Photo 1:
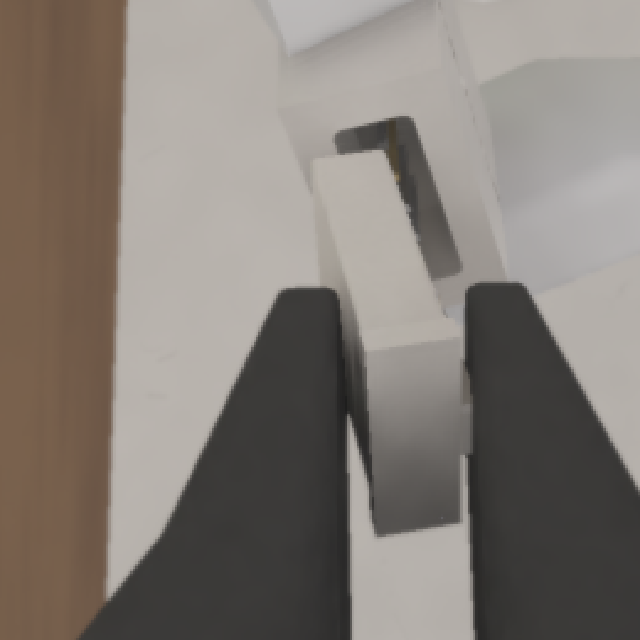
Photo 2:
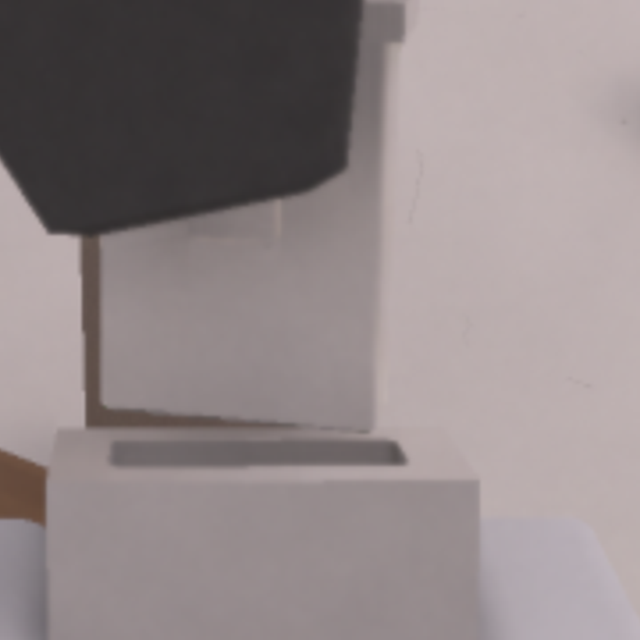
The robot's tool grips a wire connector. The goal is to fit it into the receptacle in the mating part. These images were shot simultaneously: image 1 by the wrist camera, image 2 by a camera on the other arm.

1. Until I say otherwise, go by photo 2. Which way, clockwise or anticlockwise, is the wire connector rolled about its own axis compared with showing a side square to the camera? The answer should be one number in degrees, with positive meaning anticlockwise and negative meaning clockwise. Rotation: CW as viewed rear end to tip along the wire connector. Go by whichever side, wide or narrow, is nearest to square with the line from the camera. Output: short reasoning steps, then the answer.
Across its tip, its midline runs from (112, 392) to (381, 417)
Square to the camera, that would run from (108, 402) to (382, 407)
So it's rolled about 11° clockwise
Final answer: -11
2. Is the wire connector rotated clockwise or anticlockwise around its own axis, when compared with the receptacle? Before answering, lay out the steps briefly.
Across its tip, its midline runs from (112, 392) to (381, 417)
Matched to the receptacle, that would run from (107, 405) to (382, 404)
So it's rolled about 14° clockwise
Final answer: clockwise
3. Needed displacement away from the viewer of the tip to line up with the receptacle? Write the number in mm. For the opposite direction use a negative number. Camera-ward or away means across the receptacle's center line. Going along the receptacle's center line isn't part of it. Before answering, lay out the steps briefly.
Photo 2: tip at (245, 404), receptacle at (256, 452)
Photo 1: tip at (352, 236), receptacle at (400, 205)
Let g be the gap along the axis, d the offset away from photo 2's camera, and s the offset to the right in photo 2
s ≈ -0.6 mm
In photo 2 it looks 2.6 mm out along the axis: 0.97 g + 0.23 d = 2.6
In photo 1 it looks -3.7 mm across the axis (right is positive): -0.99 d - 0.17 s = -3.7
Solving: g = 1.8 mm, d = 3.8 mm
Final answer: -3.8
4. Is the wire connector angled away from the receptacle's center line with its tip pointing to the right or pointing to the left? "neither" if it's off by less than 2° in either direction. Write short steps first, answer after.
Tip at (245, 404)
10 mm back along its center line: (247, 229)
If it were straight, that would be at (245, 223)
The difference has a component of 2.2 px to the right
At about 18.68 px/mm, that's 2.2 / 18.68 = 0.1 mm
Its rear end leans asin(0.1 / 10) = 1° that way, so its tip points to the left
Final answer: neither
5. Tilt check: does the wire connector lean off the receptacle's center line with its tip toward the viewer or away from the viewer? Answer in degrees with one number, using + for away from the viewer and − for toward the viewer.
10
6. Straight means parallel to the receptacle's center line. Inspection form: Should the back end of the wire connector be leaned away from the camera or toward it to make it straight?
The back end should be leaned 10° away from the camera.
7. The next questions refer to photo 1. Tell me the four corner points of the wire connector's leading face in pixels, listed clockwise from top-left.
(309, 156), (384, 146), (391, 310), (321, 320)
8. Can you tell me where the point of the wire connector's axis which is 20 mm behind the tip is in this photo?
(407, 412)
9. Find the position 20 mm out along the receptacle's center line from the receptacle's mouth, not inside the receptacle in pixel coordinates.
(411, 391)
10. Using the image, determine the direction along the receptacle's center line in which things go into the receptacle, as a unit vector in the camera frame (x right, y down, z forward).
[-0.07, -0.71, 0.71]
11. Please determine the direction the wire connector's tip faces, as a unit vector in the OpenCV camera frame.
[-0.23, -0.66, 0.72]
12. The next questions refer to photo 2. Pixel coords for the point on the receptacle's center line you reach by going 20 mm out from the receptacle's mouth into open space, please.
(257, 72)
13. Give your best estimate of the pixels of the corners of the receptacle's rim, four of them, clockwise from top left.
(110, 440), (396, 439), (411, 465), (108, 467)
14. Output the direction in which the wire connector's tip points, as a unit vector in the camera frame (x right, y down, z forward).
[0.00, 0.96, 0.29]
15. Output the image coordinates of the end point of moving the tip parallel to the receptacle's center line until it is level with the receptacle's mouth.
(245, 436)
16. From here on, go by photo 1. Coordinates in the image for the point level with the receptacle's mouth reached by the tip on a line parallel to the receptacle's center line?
(351, 222)
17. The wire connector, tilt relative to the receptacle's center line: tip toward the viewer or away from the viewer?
away
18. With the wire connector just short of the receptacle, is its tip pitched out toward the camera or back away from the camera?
Back away from the camera
